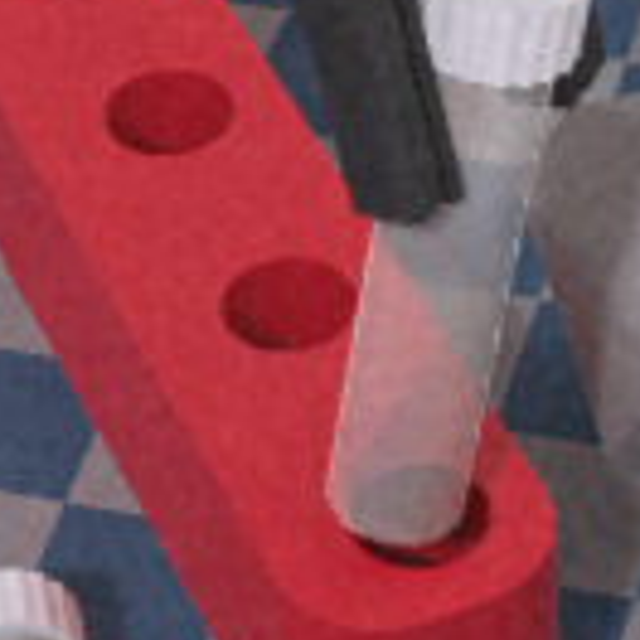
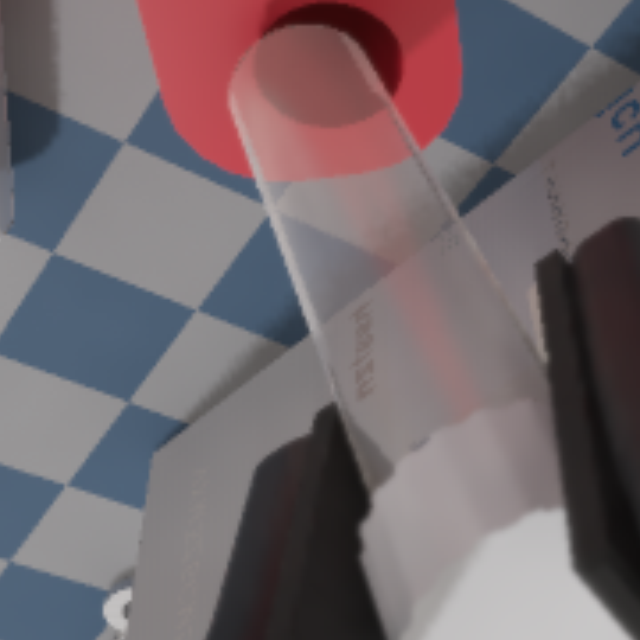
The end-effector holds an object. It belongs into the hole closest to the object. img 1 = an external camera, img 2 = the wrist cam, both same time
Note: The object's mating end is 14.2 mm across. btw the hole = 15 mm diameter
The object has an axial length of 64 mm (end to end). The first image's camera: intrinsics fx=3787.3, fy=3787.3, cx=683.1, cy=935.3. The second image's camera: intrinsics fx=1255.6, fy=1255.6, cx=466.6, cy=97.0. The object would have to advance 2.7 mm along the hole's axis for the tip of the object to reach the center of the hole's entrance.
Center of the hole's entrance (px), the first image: (420, 516)
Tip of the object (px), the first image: (392, 506)
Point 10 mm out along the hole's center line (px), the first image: (415, 447)
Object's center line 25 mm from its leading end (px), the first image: (431, 307)
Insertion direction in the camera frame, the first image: [0.00, 0.61, 0.79]
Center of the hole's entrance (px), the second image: (329, 66)
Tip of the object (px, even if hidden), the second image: (299, 84)
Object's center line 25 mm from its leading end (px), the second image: (366, 228)
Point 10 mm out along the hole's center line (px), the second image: (328, 124)
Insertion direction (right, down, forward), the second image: [-0.09, -0.56, 0.82]
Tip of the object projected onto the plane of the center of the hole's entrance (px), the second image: (299, 69)
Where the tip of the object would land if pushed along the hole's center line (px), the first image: (394, 525)
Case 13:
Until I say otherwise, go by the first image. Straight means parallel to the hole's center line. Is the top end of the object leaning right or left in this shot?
Right.
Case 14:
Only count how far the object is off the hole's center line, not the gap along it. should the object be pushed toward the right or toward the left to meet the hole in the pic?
toward the right
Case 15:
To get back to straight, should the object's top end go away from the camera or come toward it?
Toward
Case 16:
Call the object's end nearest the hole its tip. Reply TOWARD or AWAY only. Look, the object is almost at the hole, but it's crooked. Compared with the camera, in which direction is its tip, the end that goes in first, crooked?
TOWARD
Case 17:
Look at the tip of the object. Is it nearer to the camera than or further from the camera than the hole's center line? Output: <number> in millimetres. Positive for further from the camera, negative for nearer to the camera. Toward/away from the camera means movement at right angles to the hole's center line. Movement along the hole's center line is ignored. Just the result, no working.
-1.0
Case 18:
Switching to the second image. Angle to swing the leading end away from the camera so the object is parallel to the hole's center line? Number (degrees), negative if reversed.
-5
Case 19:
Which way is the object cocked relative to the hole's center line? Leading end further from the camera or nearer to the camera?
Further
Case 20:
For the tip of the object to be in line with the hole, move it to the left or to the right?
Right
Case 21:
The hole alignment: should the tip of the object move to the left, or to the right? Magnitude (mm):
2.9 mm right
